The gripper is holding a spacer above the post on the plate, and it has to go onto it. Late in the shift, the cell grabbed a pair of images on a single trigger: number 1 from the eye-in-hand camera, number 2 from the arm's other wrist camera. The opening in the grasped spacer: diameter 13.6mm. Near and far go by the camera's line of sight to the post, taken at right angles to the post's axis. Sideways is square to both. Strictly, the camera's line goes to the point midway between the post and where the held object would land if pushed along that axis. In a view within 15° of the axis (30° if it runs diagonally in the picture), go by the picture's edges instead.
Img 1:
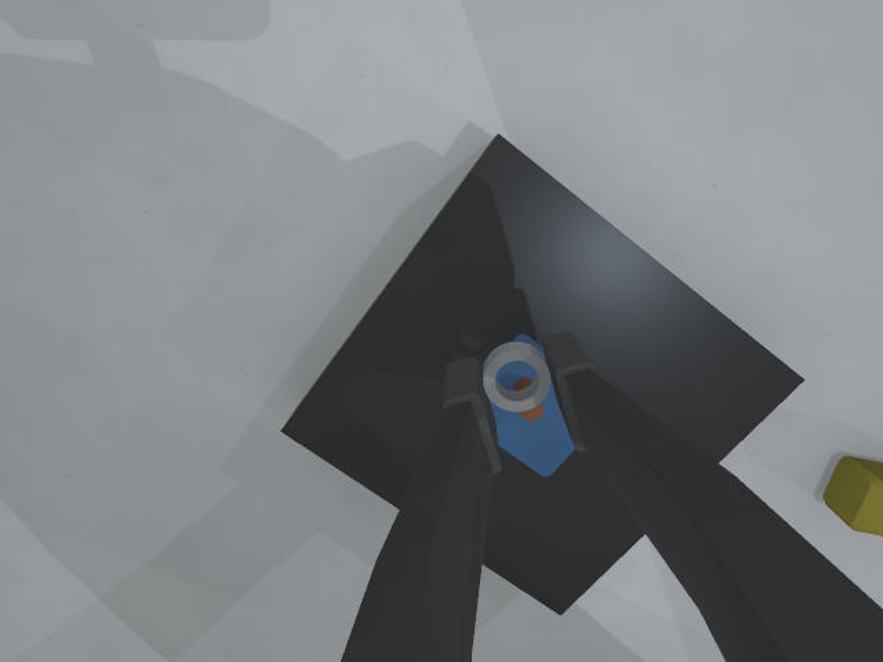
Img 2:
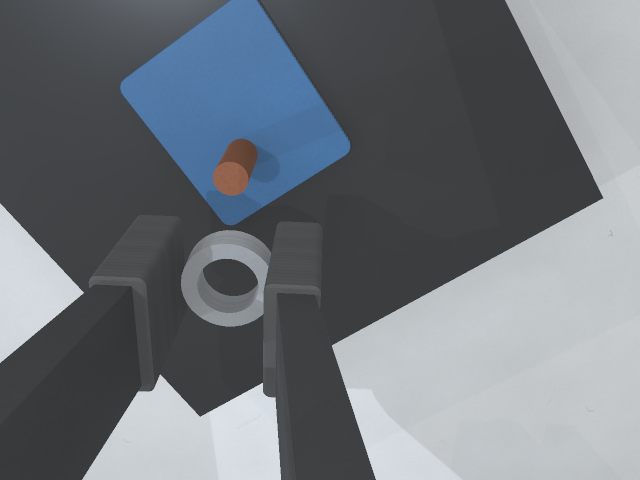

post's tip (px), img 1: x=531, y=410
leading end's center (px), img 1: x=515, y=371
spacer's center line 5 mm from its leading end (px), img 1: x=516, y=377
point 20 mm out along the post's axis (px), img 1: x=538, y=437
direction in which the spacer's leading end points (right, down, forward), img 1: [0.06, -0.31, 0.95]
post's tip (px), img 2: x=230, y=178
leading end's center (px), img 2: x=232, y=270
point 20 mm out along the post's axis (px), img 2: x=216, y=210
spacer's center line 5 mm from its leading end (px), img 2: x=229, y=280
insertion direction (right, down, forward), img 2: [0.01, -0.42, 0.91]
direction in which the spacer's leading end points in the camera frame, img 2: [-0.01, -0.40, 0.92]
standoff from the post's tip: 9.5 mm
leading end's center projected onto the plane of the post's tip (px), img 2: x=237, y=252
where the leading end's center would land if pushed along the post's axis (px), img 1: x=512, y=361

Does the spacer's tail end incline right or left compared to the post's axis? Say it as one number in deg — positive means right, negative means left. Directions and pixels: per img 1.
-1

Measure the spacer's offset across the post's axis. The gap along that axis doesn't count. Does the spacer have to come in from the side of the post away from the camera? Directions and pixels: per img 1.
No
